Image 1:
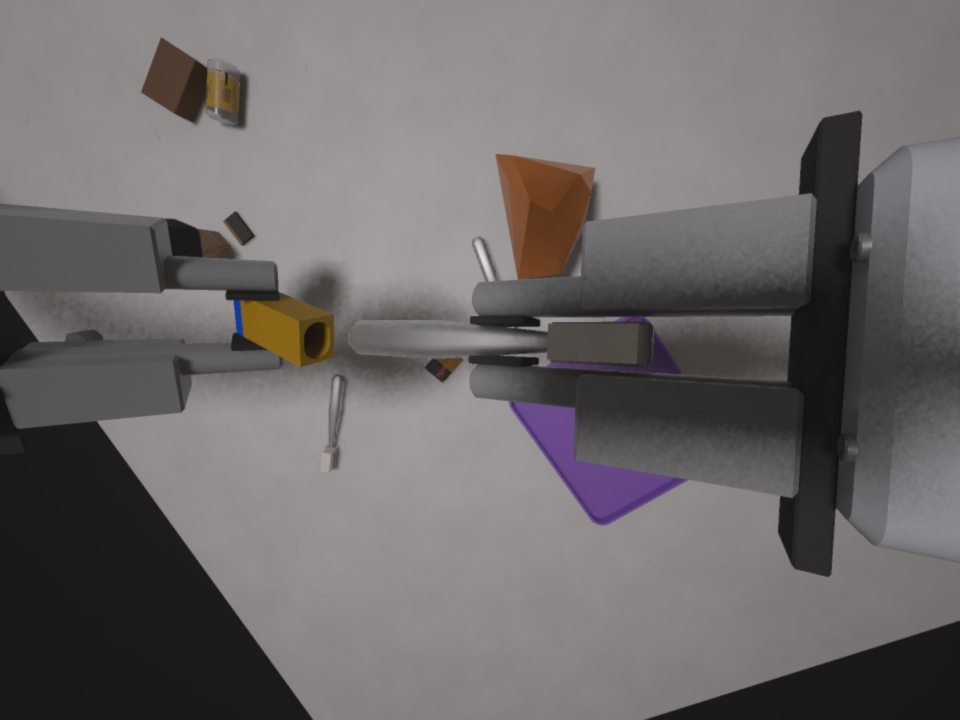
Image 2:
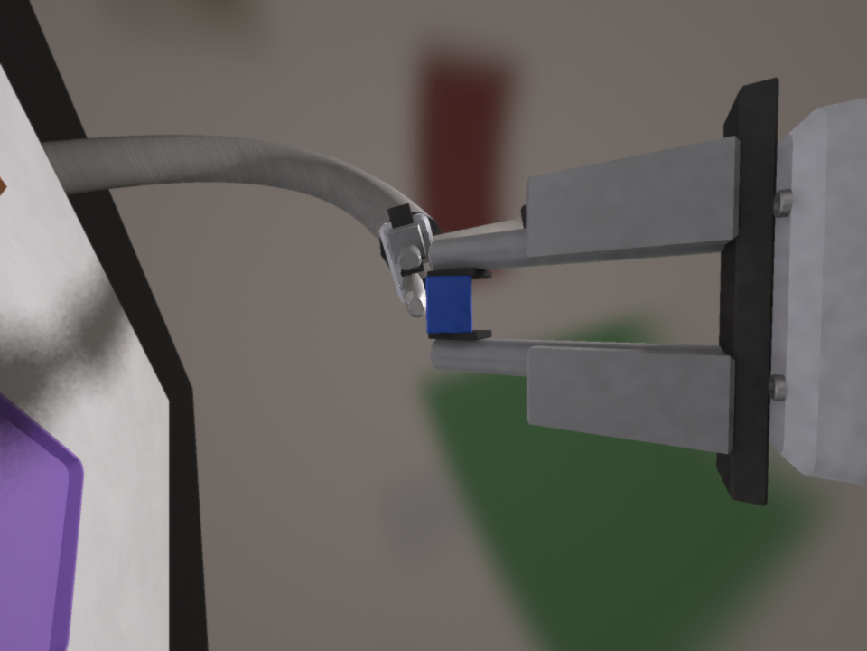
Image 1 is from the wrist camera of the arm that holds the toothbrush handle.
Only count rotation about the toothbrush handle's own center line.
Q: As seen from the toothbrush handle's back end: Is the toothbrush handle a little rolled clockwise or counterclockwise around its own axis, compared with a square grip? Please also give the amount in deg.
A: 0.0°
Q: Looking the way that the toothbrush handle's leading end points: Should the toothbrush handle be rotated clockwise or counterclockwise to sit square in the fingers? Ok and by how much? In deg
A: 0.0°
